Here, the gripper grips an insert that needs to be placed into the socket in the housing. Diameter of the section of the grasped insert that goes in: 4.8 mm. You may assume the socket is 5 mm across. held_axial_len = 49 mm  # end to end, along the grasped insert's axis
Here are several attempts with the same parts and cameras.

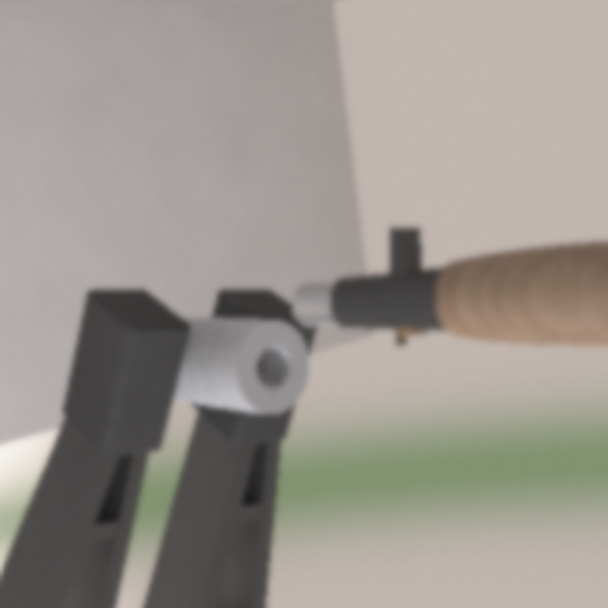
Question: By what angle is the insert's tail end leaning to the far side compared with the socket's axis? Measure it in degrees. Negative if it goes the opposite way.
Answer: 13
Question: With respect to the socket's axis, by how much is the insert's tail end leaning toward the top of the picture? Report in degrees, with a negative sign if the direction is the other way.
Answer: 3
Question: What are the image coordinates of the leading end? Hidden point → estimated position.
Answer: (304,304)
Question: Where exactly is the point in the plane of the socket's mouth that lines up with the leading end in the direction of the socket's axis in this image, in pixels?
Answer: (258,303)
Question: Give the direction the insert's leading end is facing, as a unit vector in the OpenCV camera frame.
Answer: [-0.71, 0.04, 0.70]

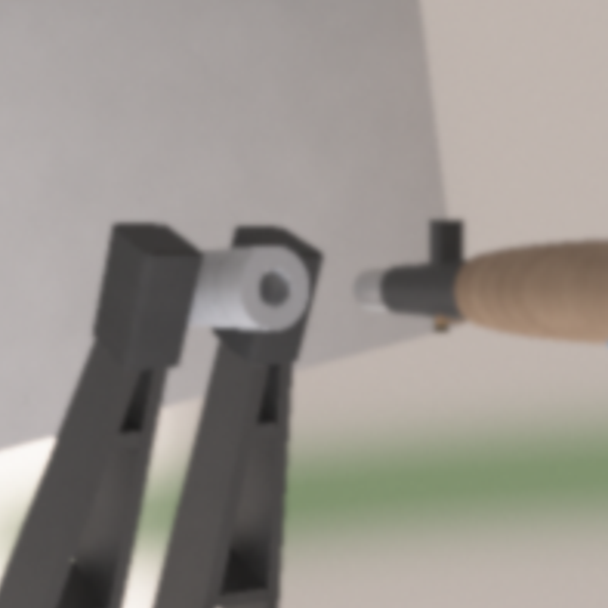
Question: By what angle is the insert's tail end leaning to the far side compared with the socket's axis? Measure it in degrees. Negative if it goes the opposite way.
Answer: 0
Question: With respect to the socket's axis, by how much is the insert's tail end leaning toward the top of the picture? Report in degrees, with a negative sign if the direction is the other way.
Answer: 0
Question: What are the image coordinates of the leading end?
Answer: (368,289)
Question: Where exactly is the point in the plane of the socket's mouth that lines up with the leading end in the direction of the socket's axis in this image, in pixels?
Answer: (274,288)
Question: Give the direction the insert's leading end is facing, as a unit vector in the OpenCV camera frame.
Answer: [-0.46, 0.00, 0.89]

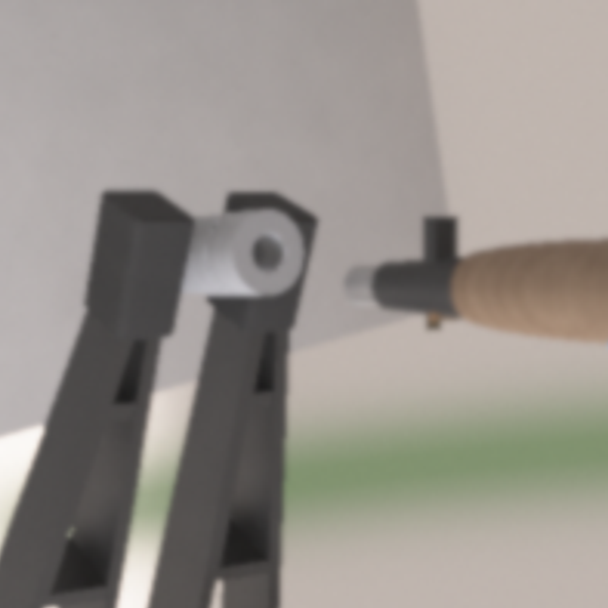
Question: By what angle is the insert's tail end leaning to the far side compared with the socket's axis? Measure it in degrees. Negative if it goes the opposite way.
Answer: 3
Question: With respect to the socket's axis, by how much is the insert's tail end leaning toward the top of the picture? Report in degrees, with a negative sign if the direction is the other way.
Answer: -1
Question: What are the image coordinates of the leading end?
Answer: (358,285)
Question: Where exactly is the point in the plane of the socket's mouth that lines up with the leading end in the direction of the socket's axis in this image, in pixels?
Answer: (274,284)
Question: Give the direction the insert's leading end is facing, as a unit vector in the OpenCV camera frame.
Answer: [-0.50, -0.01, 0.87]

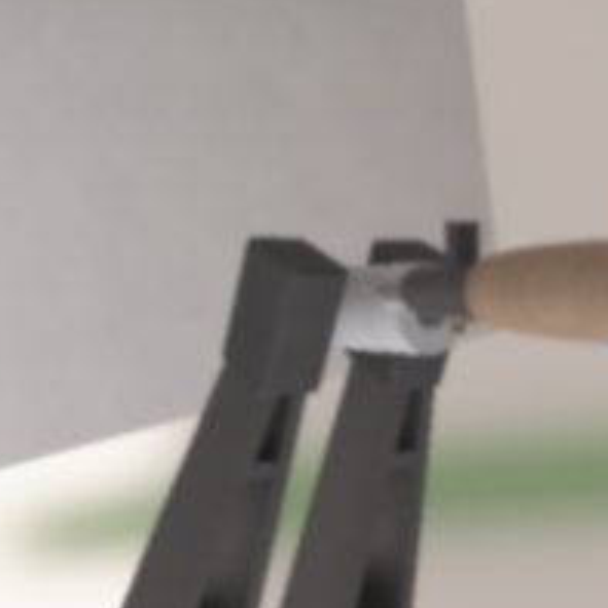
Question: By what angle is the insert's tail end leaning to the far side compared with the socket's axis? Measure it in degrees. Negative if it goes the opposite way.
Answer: -5
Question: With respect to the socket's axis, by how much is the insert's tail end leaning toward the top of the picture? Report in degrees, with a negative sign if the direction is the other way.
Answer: 0
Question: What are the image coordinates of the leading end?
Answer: (393,290)
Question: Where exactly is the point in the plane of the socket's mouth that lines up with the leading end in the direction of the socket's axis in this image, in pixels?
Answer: (391,290)
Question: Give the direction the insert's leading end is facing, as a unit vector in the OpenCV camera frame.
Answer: [-0.37, 0.00, 0.93]
